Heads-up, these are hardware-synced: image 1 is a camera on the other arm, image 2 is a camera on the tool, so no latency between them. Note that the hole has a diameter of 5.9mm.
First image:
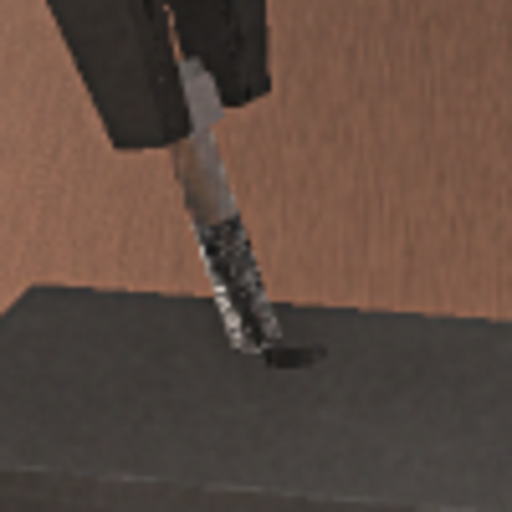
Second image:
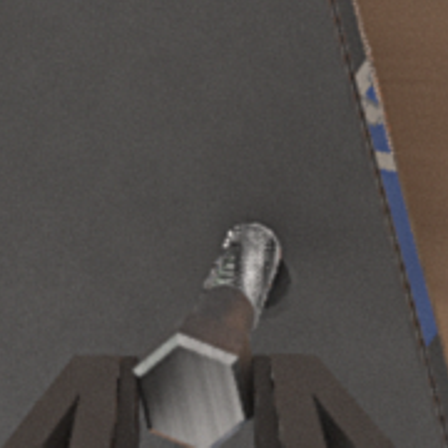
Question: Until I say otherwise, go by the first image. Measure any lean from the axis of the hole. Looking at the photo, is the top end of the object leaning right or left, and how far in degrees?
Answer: Left, 13°
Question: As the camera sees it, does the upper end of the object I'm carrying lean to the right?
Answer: No
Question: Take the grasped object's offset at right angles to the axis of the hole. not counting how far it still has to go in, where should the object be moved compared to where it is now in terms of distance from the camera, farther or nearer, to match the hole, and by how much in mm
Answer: nearer, 2 mm
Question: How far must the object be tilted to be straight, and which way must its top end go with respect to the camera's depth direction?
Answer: 3 degrees, top end away from the camera
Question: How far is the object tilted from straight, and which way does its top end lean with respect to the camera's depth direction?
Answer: 3 degrees, top end toward the camera
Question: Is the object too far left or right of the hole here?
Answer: left
